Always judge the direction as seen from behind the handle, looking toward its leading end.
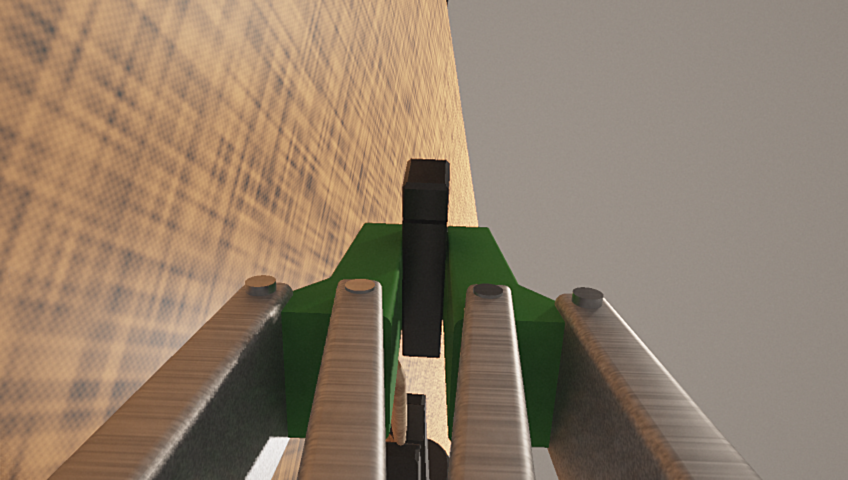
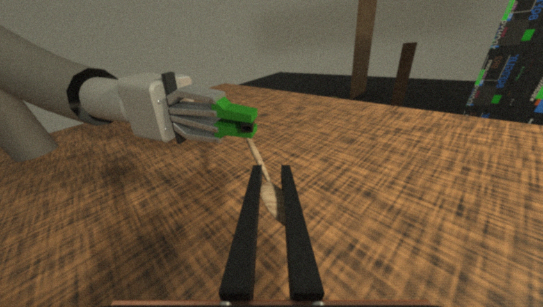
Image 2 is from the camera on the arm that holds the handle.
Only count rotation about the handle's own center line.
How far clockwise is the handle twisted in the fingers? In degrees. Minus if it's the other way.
32.2

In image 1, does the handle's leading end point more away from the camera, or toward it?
toward

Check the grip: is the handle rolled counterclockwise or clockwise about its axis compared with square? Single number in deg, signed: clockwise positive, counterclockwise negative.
32.2
